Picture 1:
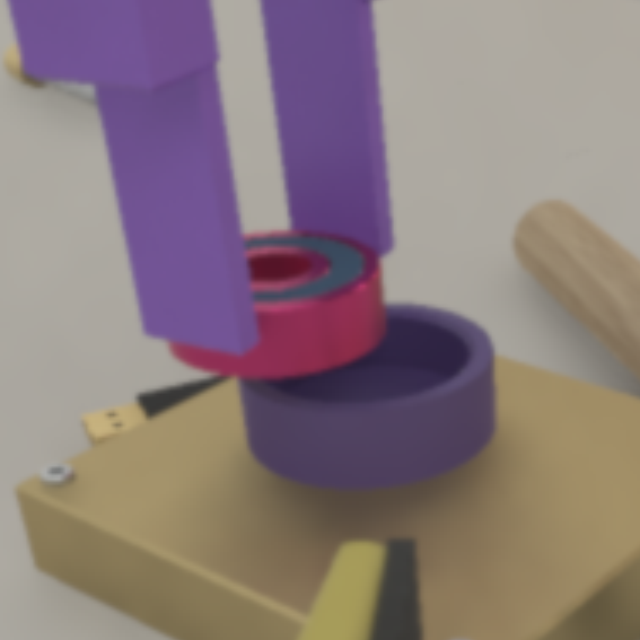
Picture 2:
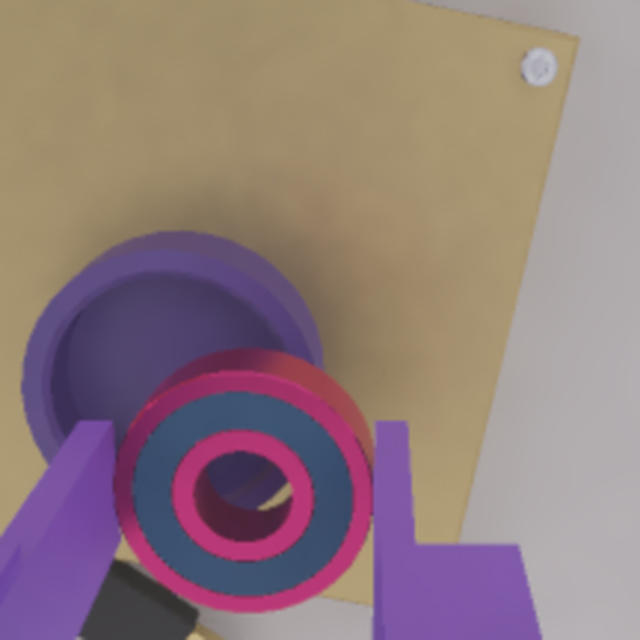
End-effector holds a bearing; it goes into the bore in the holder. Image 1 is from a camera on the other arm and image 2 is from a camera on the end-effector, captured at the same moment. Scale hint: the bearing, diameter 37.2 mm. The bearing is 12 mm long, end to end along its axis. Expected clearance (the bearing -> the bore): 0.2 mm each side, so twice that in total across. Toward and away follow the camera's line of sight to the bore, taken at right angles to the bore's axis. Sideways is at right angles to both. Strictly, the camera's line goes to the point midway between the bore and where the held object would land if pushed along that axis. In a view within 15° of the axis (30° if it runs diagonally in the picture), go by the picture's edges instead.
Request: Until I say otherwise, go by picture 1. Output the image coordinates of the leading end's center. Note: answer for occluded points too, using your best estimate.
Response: (278, 331)
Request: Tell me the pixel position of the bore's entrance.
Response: (365, 353)
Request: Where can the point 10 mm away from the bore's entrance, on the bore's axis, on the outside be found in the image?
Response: (360, 301)
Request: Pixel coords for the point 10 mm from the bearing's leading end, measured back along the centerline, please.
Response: (271, 276)
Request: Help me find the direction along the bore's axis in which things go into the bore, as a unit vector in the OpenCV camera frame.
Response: [0.02, 0.84, 0.55]
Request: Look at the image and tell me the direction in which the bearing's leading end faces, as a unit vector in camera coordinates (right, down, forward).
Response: [0.01, 0.85, 0.53]
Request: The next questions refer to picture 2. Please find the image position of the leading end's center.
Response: (253, 466)
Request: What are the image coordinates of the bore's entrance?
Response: (170, 396)
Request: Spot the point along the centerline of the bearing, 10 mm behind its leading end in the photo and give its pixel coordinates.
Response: (244, 492)
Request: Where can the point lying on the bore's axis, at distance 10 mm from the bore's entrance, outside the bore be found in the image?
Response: (158, 417)
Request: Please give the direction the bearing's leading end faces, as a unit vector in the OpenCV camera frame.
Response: [0.03, -0.31, 0.95]
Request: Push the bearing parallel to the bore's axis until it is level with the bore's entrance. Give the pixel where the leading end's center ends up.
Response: (258, 446)
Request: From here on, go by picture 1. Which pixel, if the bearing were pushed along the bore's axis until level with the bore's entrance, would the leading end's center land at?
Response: (284, 375)
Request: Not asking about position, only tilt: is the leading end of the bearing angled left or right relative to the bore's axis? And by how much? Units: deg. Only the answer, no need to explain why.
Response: Left, 0.5°
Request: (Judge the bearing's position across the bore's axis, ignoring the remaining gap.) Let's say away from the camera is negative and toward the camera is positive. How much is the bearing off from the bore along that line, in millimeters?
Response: +6.2 mm
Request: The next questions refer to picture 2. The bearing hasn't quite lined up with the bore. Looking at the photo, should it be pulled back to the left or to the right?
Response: It should be pulled back to the left.
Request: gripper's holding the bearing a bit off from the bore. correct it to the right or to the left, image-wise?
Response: to the left
